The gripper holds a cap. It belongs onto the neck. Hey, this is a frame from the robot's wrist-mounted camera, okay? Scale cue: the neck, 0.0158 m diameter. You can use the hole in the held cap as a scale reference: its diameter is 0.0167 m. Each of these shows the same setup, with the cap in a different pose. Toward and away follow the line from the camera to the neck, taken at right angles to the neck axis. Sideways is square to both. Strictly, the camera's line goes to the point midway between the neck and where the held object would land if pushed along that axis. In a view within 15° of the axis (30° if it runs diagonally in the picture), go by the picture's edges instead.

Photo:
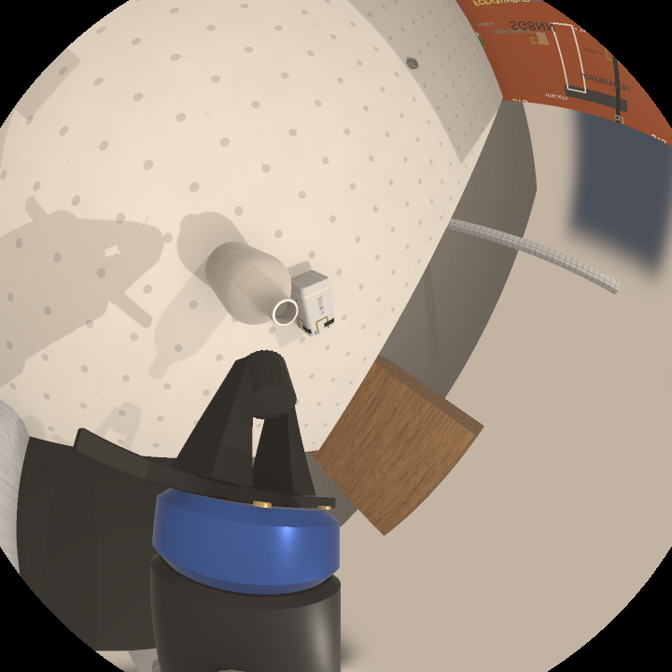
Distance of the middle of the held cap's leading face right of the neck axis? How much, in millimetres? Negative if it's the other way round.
-27.2

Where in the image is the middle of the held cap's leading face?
(262, 367)

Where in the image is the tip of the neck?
(285, 312)

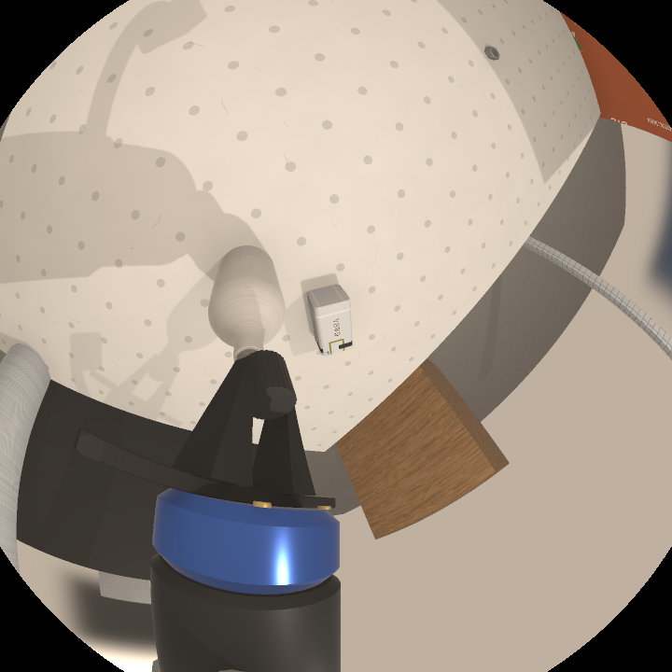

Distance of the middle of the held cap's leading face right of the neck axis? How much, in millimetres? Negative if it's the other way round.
6.1

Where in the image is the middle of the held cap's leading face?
(262, 367)

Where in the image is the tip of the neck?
(249, 359)

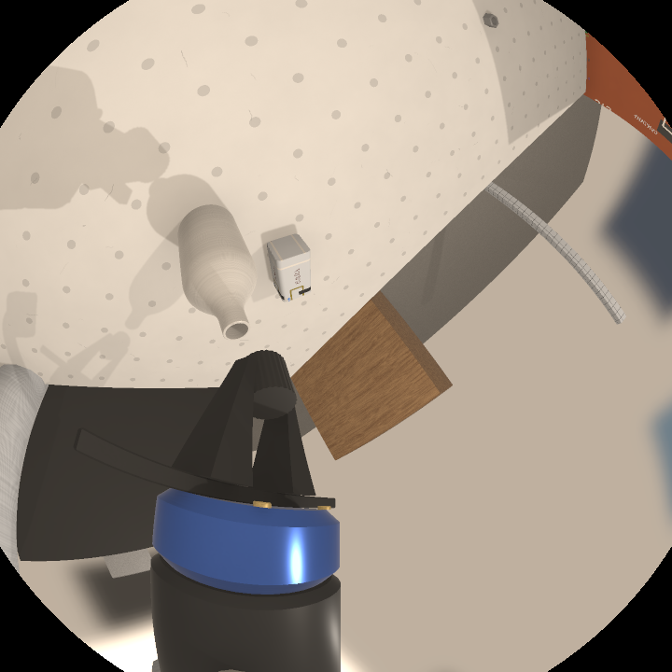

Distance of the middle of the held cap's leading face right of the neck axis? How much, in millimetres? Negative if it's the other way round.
5.5

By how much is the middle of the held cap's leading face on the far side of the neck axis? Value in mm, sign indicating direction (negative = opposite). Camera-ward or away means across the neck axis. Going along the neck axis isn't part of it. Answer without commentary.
-3.2

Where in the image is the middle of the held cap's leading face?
(262, 367)

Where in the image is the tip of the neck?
(236, 331)
